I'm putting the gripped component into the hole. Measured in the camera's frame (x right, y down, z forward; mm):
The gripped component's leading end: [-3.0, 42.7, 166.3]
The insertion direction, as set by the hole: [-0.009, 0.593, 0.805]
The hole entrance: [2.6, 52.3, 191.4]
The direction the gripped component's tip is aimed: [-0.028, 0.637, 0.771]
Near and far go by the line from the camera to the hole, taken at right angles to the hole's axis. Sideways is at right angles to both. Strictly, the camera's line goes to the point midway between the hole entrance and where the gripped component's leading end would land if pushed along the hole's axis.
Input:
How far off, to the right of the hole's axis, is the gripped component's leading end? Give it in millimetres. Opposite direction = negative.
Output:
-6
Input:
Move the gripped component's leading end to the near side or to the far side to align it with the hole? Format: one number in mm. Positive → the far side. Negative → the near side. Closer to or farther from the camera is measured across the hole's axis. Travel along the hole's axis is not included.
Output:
7
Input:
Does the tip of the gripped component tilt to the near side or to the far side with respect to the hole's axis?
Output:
Near side
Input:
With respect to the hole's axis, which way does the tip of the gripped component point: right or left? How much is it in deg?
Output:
1 degree left
